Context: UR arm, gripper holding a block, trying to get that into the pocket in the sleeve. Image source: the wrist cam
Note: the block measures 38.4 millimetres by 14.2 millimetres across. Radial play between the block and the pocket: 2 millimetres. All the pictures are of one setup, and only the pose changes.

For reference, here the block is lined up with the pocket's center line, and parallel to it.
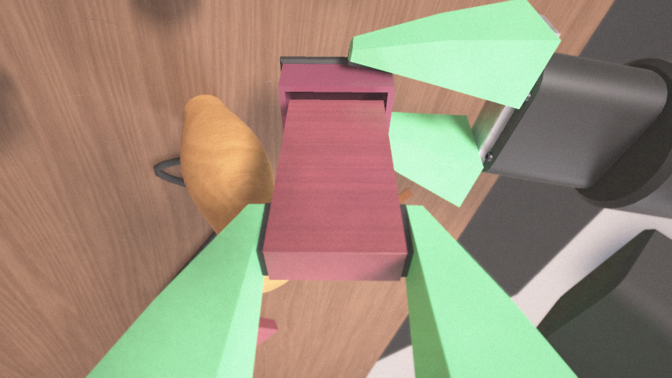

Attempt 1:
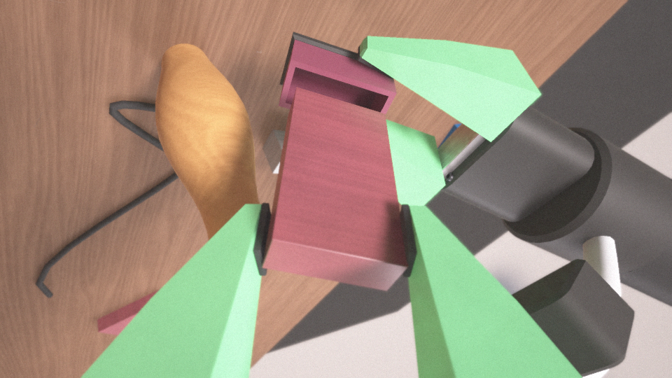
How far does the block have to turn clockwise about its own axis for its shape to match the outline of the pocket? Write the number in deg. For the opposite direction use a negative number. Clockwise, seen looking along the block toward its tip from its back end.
0.0

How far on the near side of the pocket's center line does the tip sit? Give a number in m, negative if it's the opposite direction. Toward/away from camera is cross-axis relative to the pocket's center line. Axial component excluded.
-0.0002

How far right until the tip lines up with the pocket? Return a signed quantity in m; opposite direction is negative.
0.0000

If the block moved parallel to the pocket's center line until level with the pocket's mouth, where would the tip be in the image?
[336, 99]

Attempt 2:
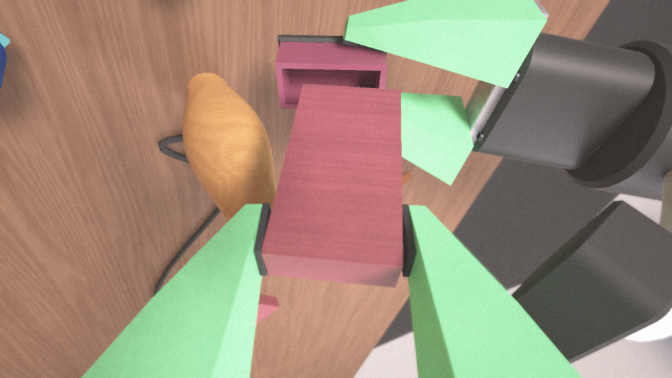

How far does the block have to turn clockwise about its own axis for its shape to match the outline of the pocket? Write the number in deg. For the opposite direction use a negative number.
0.0

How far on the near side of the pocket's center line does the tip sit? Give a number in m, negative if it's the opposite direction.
+0.0041

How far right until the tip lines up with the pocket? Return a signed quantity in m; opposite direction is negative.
-0.0087

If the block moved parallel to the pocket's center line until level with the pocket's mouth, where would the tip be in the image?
[351, 80]

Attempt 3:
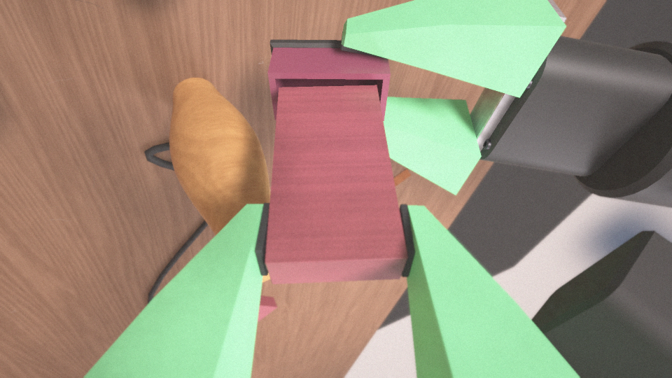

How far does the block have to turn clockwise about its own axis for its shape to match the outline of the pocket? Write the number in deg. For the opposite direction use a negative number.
0.0

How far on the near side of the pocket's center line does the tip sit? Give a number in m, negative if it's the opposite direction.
+0.0002

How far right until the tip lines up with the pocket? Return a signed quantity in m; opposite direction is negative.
+0.0004

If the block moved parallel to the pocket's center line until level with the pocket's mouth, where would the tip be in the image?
[328, 98]
